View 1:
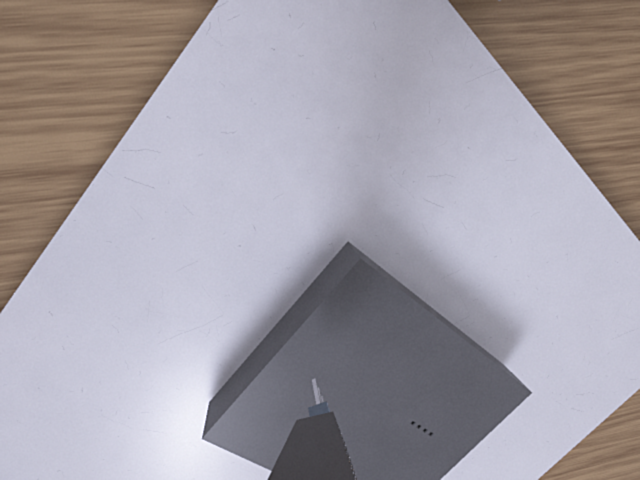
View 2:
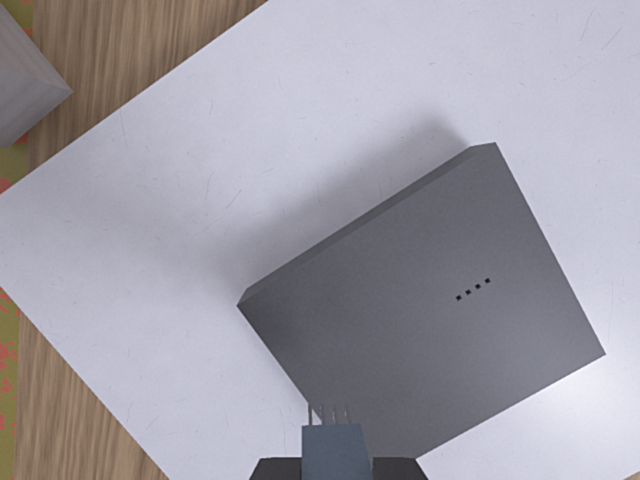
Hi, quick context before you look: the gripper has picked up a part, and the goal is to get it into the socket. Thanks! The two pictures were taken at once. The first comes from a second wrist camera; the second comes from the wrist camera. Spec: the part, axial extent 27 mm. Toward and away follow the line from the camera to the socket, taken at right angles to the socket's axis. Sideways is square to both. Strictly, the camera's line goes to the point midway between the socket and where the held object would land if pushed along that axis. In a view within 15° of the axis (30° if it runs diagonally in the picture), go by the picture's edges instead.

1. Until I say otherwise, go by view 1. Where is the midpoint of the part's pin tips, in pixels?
(319, 393)
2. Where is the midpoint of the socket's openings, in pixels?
(422, 428)
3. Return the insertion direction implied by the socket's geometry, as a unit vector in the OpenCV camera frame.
[-0.16, -0.31, 0.94]
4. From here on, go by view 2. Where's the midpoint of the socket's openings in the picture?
(473, 289)
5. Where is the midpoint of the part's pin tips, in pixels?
(327, 404)
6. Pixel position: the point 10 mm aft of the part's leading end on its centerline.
(332, 441)
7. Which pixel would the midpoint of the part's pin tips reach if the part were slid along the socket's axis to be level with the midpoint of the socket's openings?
(326, 374)
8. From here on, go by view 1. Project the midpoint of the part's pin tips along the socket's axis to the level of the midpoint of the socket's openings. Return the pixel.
(312, 359)
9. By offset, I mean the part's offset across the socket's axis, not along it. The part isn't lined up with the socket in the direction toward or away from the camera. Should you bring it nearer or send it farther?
Farther
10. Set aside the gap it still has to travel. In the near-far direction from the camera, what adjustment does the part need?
Move it farther from the camera.
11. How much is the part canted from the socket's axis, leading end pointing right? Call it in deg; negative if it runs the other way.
+1
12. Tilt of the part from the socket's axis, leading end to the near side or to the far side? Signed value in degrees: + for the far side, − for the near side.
-2
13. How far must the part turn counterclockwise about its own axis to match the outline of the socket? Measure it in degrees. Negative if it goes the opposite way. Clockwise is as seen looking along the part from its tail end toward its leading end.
+33
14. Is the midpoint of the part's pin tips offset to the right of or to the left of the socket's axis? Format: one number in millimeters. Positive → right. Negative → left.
-20
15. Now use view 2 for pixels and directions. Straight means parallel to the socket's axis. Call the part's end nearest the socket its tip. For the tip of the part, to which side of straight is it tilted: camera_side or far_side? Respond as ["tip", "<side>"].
["tip", "camera_side"]
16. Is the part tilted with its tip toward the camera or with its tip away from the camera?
It's tilted 2° with its tip toward the camera.
